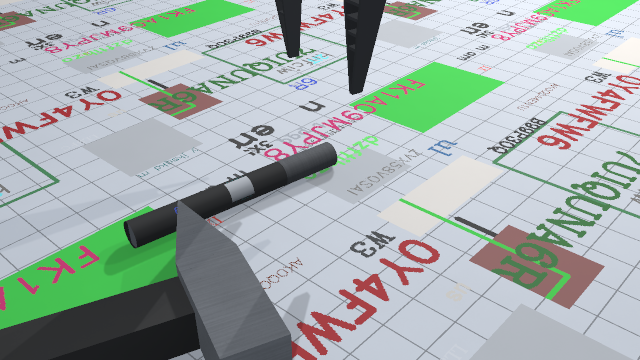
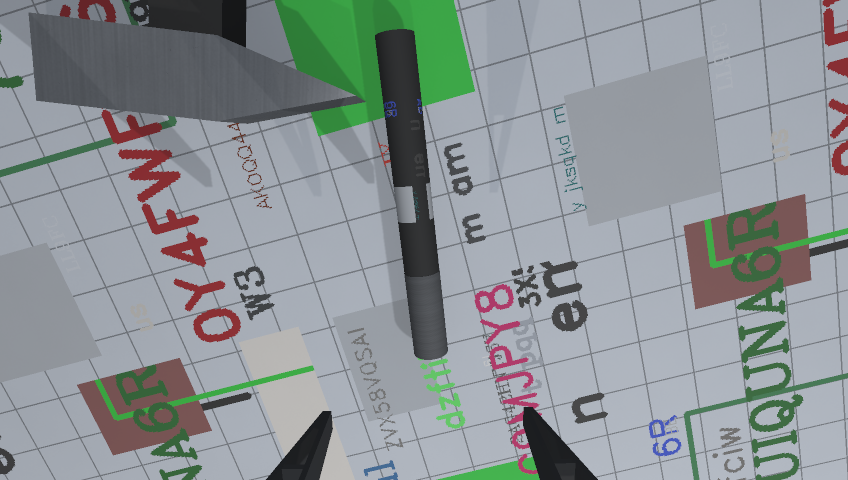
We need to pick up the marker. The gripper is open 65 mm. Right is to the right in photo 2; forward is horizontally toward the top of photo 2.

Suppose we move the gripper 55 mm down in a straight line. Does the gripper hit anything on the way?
No
